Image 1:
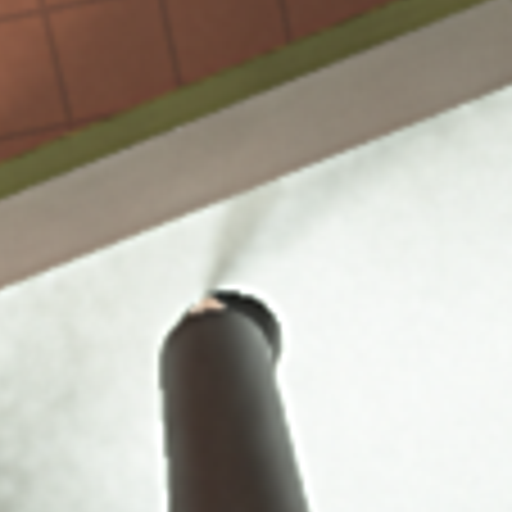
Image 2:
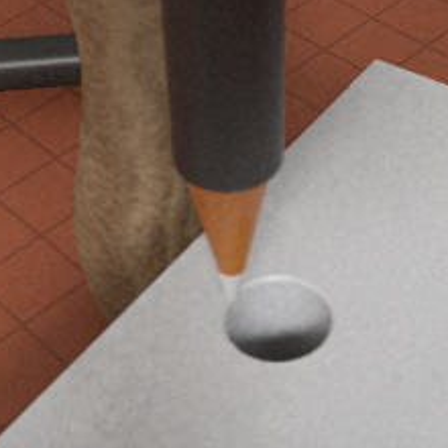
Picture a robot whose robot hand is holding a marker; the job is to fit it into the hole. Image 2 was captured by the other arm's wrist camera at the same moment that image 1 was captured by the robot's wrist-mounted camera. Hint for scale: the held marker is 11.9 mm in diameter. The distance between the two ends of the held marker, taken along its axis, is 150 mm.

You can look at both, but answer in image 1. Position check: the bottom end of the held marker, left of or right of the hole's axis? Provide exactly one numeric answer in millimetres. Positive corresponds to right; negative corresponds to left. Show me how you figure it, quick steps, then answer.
Leading end at (204, 298), hole at (229, 342)
Gap along the axis ≈ 0.2 mm
Pushed straight in, it lands at (204, 297)
Its miss has a component of 23.6 px left
Scale that way ≈ 8.5 px/mm
Offset = 23.6 / 8.5 = 2.8 mm
Answer: -2.8
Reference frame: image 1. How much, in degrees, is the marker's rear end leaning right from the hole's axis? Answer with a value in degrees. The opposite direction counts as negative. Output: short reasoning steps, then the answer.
Leading end at (204, 298)
50 mm back along its center line: (230, 460)
If it were straight, that would be at (205, 460)
The difference has a component of 24.6 px right
At about 11.02 px/mm, that's 24.6 / 11.02 = 2.2 mm
Its rear end leans asin(2.2 / 50) = 3° that way, so its leading end points left
Answer: +3
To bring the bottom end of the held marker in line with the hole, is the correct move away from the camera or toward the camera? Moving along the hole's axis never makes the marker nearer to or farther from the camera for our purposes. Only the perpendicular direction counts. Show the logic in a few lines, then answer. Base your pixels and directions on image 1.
Image 1: leading end at (204, 298), hole at (229, 342)
Image 2: leading end at (232, 298), hole at (277, 317)
Let g be the gap along the axis, d the offset away from image 1's camera, and s the offset to the right in image 1
s ≈ -2.8 mm
In image 1 it looks -5.4 mm out along the axis: 0.32 g + 0.95 d + 0.02 s = -5.4
In image 2 it looks 2.6 mm out along the axis: 0.64 g - 0.65 d + 0.41 s = 2.6
Solving: g = 0.1 mm, d = -5.7 mm
Answer: away
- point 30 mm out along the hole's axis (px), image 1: (233, 436)
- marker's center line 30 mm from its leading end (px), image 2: (226, 100)
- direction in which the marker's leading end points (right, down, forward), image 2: [0.04, 0.68, 0.73]
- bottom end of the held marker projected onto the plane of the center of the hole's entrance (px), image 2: (232, 299)
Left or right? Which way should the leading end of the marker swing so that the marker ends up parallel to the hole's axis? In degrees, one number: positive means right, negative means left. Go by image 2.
+2
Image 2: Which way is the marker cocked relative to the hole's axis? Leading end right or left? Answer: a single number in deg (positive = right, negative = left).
-2
